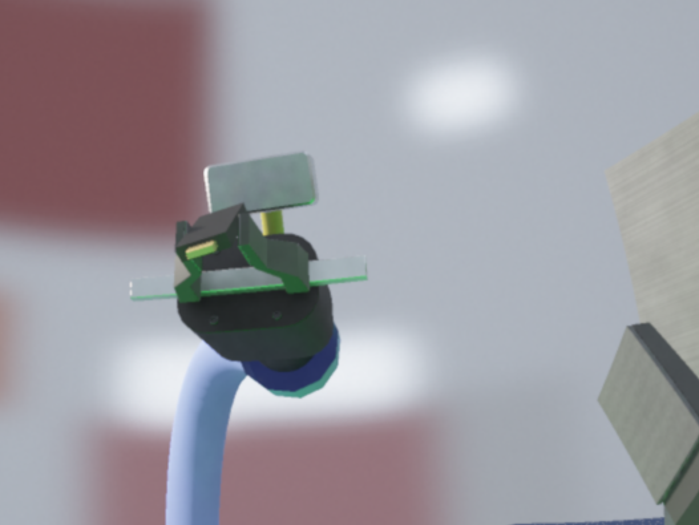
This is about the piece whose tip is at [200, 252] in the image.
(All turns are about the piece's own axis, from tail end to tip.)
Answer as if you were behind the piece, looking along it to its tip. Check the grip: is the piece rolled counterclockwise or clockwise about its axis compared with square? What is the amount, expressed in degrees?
10.7 degrees clockwise

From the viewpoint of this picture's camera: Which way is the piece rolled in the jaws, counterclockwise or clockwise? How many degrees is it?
10.7 degrees counterclockwise

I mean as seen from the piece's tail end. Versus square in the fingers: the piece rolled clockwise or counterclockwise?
Clockwise

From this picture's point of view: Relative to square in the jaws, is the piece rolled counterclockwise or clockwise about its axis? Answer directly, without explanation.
Counterclockwise
